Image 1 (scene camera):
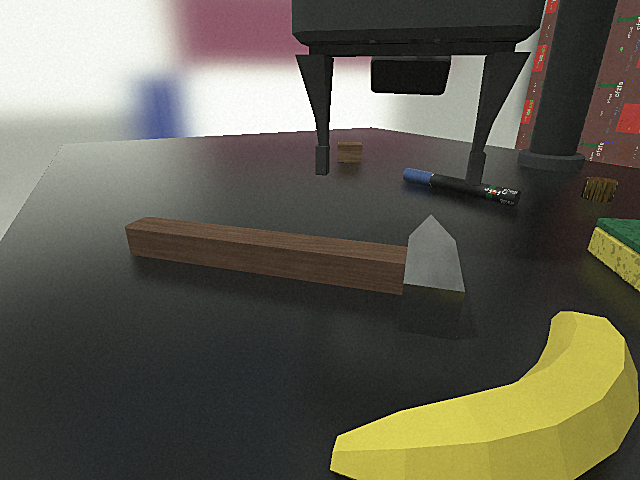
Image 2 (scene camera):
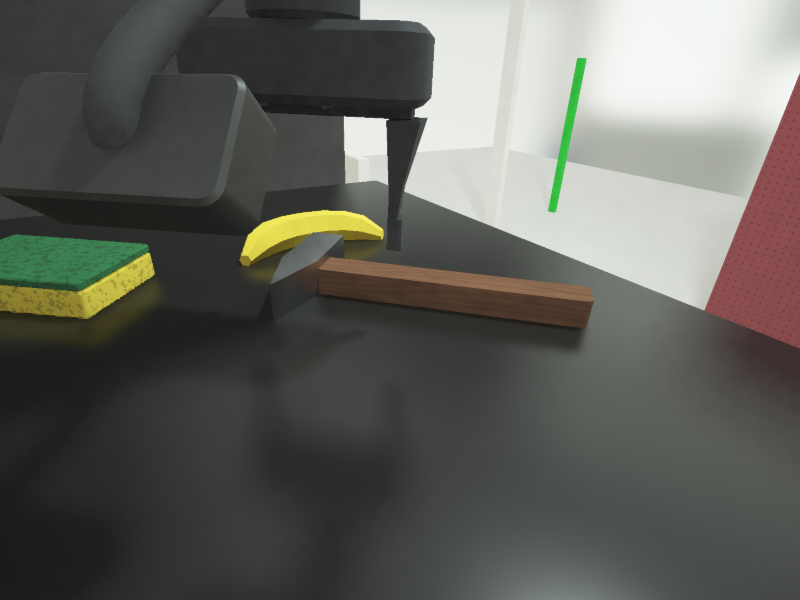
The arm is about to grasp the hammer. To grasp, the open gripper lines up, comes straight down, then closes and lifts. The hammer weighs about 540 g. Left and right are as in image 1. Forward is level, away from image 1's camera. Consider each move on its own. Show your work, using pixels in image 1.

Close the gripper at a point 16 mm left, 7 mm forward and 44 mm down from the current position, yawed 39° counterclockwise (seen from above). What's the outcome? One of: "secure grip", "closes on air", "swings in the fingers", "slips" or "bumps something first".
Open fingertips: [308, 243] and [414, 225]
Their height above the table: 12 mm
Way in: a finger hits the hammer at [300, 235].
Answer: bumps something first

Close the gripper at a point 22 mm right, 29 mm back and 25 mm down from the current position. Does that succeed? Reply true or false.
Open fingertips: [362, 222] and [513, 236]
Their height above the table: 30 mm
Way in: clear.
Between the pads: nothing. They close 3 mm short of it.
Answer: false

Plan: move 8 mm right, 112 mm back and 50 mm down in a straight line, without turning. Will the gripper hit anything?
Path of the gripper's tip: [393, 178] to [449, 351]
Height above the table: 55 mm to 5 mm
After 97 mm, a finger hits the banana at [560, 323].
Answer: Yes
